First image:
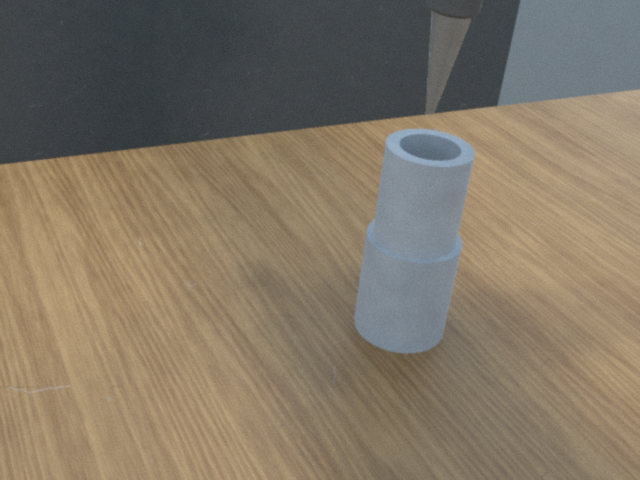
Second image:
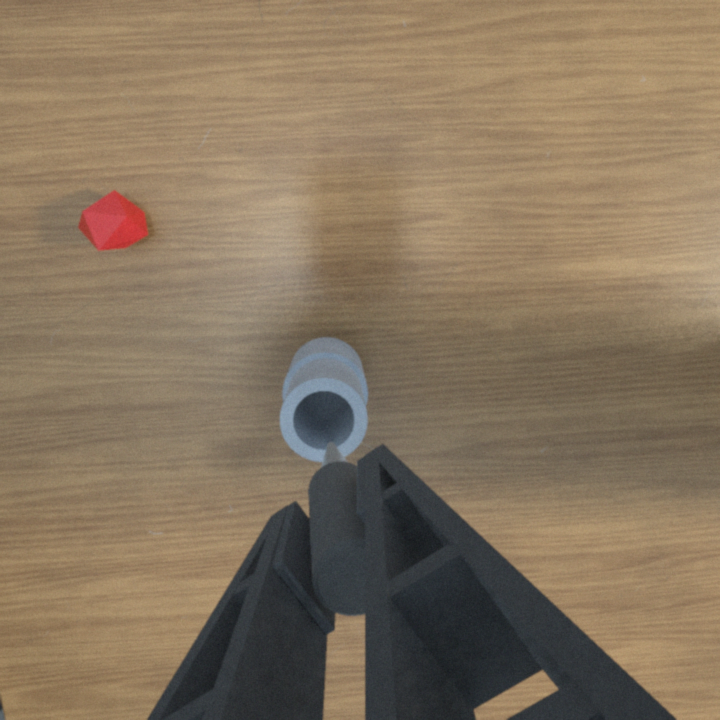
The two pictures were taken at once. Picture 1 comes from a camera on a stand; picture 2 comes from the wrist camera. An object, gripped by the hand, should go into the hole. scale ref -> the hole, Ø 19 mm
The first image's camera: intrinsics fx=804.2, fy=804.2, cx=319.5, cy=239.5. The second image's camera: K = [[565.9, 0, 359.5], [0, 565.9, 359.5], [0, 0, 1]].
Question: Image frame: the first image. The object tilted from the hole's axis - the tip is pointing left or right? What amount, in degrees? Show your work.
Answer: Tip at (429, 114)
30 mm back along its center line: (451, 13)
If it were straight, that would be at (447, 11)
The difference has a component of 4.8 px right
At about 3.7 px/mm, that's 4.8 / 3.7 = 1.3 mm
Its back end leans asin(1.3 / 30) = 2° that way, so its tip points left
Final answer: Left, 2°
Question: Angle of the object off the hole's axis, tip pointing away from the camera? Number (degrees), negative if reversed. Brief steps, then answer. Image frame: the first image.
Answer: If it were straight, the object would be seen about 69° from end-on
It's seen about 66° from end-on
Its back end leans 69 - 66 = 3° closer to the camera, so its tip points farther from the camera
Final answer: 3
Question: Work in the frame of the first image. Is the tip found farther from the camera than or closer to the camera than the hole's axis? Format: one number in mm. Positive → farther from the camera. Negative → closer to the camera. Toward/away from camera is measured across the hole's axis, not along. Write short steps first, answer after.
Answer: The first image: tip at (429, 114), hole at (430, 146)
The second image: tip at (331, 445), hole at (323, 420)
Let g be the gap along the axis, d the offset away from the first image's camera, and s the offset to the right in the first image
s ≈ -1.9 mm
In the first image it looks 9.3 mm out along the axis: 0.92 g + 0.4 d = 9.3
In the second image it looks 2.5 mm across the axis (right is positive): -0.86 d + 0.51 s = 2.5
Solving: g = 11.9 mm, d = -4.0 mm
Final answer: -4.0
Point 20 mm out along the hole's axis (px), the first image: (441, 84)
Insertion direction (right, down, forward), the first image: [-0.09, 0.85, 0.52]
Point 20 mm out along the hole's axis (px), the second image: (322, 442)
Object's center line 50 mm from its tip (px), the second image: (345, 527)
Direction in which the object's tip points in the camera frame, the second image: [-0.11, -0.18, 0.98]
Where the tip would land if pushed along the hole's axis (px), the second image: (331, 432)
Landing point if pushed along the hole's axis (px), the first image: (423, 151)
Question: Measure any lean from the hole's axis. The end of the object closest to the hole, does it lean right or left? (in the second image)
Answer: It leans left.
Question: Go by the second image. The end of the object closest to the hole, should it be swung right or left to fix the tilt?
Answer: It should be swung right.
